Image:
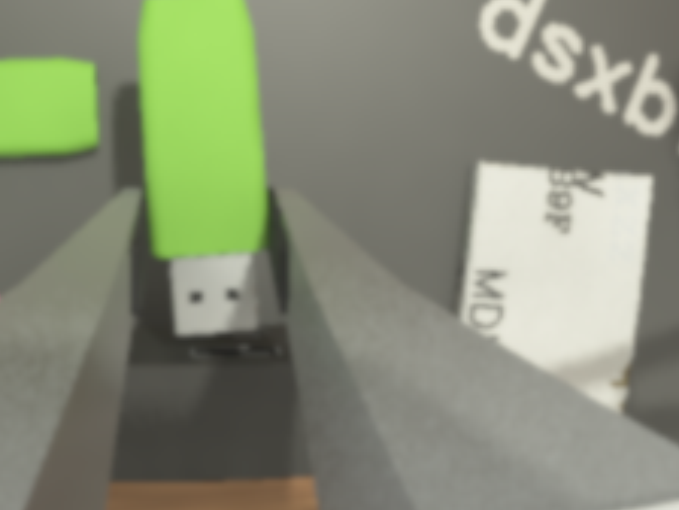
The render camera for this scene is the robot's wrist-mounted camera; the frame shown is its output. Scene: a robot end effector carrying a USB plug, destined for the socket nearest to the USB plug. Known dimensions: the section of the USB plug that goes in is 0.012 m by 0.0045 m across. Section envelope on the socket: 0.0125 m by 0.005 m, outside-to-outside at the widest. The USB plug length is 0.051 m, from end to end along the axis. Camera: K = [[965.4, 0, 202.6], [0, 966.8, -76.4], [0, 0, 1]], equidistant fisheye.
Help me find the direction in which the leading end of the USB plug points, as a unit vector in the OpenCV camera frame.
[0.07, 0.97, -0.25]

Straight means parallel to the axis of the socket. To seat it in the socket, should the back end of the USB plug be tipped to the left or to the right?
right

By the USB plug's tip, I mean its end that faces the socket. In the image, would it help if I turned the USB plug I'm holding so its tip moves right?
No

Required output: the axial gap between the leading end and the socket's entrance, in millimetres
4.0 mm

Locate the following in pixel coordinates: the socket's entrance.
[235, 351]

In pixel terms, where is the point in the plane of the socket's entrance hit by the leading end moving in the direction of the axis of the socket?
[217, 356]

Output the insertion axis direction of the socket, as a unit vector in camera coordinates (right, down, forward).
[0.01, 0.97, -0.25]

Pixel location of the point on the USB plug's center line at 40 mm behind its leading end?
[197, 67]

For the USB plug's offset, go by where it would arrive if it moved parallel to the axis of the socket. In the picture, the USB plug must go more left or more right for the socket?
More right

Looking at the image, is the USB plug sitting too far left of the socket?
Yes

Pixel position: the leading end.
[216, 330]

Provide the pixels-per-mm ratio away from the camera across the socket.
1.2

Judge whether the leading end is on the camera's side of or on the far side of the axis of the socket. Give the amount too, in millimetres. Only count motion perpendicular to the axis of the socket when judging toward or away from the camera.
Can't tell exactly from this view: somewhere between 8.0 mm to the camera's side and 3.0 mm to the far side. I'd look again from closer, or from another side.
